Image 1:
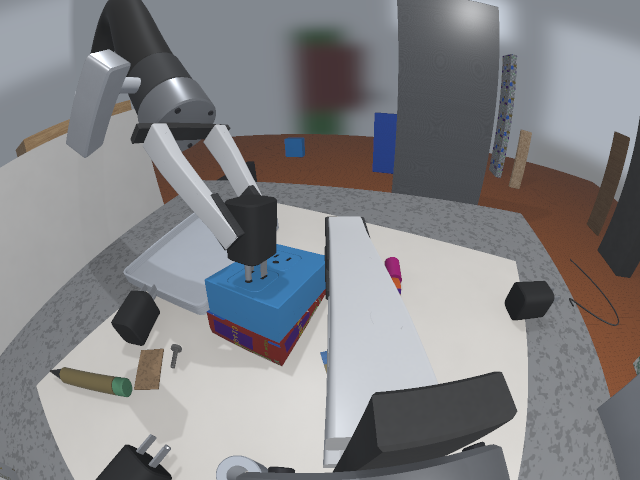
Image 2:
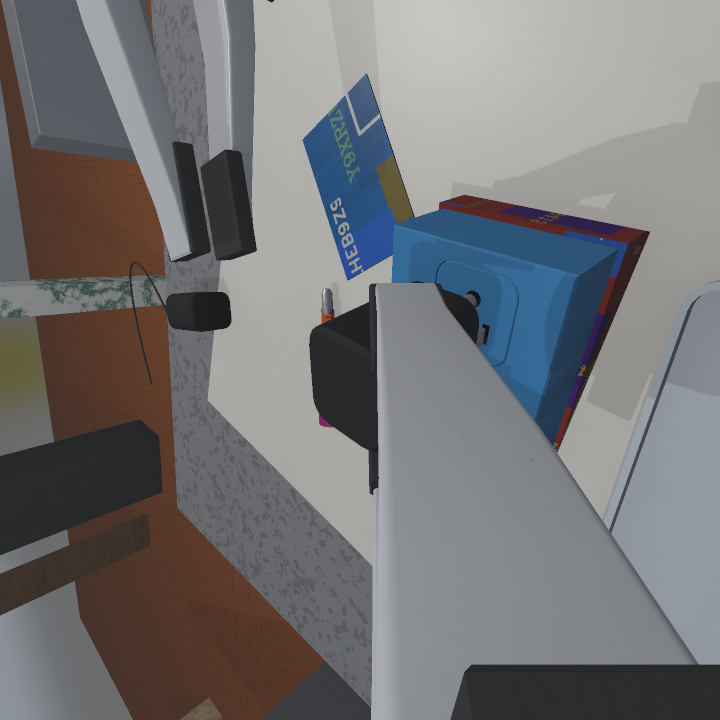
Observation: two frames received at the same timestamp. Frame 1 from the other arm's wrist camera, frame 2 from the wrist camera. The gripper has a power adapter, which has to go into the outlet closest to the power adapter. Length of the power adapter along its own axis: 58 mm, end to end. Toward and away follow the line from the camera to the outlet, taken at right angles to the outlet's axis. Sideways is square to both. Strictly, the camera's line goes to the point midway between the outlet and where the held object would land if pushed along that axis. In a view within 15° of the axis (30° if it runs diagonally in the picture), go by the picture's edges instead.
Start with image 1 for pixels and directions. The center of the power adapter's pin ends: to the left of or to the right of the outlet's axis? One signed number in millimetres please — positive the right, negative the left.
0.0

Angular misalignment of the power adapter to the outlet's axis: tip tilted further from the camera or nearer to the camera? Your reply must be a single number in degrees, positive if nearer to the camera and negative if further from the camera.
0.2

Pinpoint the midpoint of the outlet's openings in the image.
(253, 277)

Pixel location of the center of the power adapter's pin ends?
(253, 276)

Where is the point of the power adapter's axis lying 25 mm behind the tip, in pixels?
(252, 245)

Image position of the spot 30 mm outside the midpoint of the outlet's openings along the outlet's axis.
(251, 240)

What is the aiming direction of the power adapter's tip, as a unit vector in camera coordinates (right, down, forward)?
[-0.07, 0.93, 0.35]

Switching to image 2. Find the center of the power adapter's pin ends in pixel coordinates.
(468, 316)

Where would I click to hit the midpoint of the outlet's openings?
(470, 314)

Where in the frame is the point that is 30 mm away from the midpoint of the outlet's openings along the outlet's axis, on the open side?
(414, 348)

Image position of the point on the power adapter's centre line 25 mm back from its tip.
(422, 344)

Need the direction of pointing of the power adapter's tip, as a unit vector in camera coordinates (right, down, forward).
[0.70, -0.40, 0.59]

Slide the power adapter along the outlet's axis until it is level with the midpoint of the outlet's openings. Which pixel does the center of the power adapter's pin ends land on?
(470, 314)

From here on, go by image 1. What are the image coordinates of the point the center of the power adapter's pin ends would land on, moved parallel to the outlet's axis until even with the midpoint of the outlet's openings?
(253, 277)

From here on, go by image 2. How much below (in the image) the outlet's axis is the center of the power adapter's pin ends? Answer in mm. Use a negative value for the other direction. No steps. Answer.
0.0
